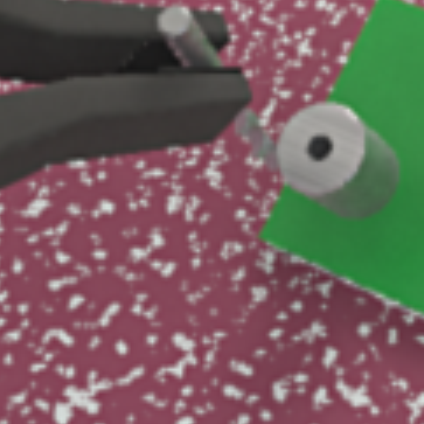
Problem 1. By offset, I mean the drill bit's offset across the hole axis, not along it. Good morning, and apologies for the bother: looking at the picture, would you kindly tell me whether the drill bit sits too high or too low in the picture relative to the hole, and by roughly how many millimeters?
Too low, by 3 mm

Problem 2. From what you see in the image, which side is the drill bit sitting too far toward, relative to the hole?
The left

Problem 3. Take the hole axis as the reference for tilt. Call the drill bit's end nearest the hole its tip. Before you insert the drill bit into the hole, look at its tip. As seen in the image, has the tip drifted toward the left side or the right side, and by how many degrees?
The left side, 8.4 degrees

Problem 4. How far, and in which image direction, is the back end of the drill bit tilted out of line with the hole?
8.4° to the right

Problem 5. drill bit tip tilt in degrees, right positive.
-8.4

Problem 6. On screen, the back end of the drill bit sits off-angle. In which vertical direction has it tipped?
Up

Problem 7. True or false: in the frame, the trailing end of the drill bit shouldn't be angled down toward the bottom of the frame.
False
